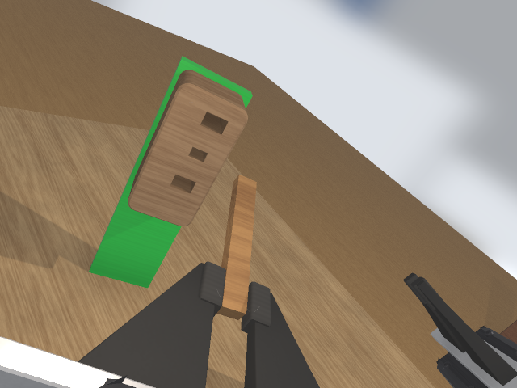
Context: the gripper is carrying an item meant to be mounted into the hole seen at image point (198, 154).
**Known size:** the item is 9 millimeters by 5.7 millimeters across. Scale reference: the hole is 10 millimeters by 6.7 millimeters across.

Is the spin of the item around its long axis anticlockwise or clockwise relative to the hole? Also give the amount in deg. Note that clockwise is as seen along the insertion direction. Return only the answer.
0°
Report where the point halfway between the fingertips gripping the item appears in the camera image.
(234, 281)
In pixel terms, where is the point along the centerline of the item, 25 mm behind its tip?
(240, 225)
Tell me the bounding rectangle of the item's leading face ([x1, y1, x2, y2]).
[233, 174, 256, 189]
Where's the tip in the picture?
(244, 182)
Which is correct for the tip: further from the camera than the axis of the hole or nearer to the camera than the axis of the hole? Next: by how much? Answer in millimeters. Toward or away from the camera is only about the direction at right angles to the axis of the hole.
16.9 mm nearer
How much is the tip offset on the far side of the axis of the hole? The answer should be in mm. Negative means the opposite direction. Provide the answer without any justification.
-16.9
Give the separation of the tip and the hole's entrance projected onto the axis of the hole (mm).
66.0
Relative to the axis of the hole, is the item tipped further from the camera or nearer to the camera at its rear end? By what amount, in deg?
14° further
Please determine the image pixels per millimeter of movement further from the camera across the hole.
1.5
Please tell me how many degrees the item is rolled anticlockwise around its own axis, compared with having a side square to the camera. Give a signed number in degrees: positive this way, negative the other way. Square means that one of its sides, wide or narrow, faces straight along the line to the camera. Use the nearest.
-24
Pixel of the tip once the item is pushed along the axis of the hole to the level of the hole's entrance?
(233, 126)
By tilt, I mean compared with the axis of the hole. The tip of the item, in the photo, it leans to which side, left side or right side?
right
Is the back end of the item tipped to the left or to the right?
left
